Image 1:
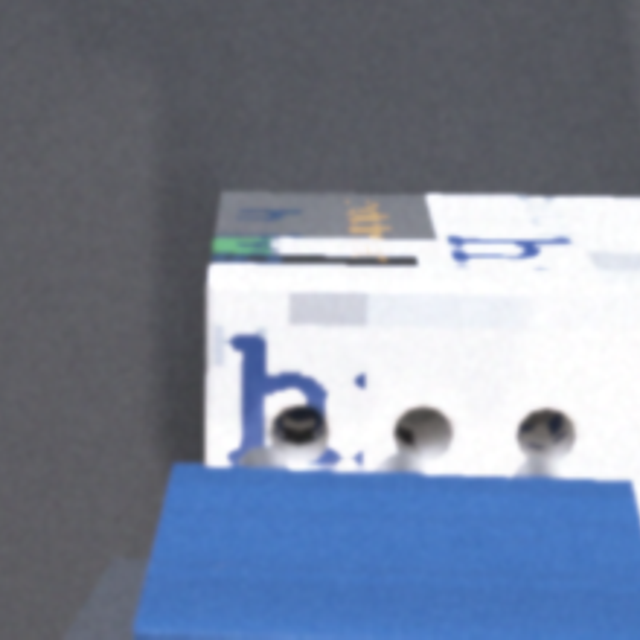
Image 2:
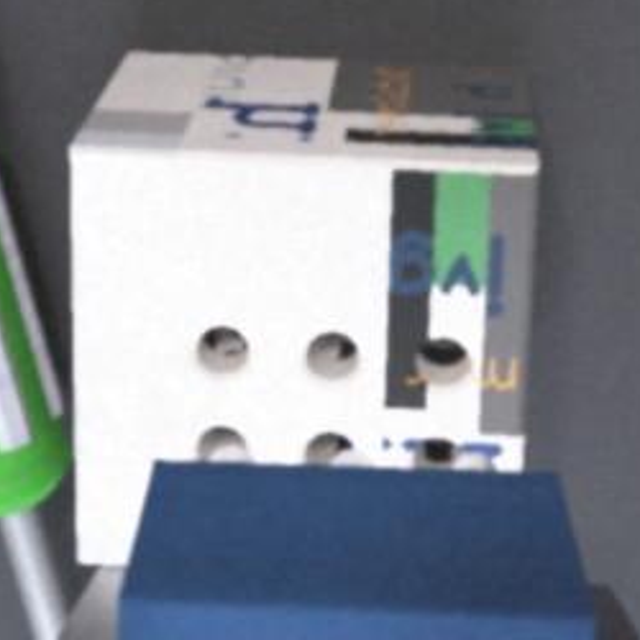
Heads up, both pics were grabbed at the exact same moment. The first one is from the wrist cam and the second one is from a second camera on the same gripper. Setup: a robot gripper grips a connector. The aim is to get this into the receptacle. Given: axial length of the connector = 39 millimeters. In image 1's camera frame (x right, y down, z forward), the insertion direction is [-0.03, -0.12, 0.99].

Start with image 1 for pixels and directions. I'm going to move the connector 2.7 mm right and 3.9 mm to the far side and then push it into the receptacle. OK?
Not yet. Swing the connector's back end 4 deg right and 4 deg to the near side, pivoting on its leading end. Then make that move, and guide it straight in.
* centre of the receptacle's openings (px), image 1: [421, 497]
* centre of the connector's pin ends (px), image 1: [398, 539]
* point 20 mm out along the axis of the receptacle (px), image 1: [436, 585]
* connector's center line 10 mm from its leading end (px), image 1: [398, 597]
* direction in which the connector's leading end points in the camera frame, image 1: [0.02, -0.20, 0.98]
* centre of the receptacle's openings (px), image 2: [330, 408]
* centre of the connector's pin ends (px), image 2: [351, 527]
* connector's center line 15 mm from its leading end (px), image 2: [351, 603]
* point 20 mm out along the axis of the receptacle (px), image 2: [318, 504]
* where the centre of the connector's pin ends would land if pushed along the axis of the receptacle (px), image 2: [360, 438]
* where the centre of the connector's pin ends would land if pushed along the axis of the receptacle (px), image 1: [388, 463]
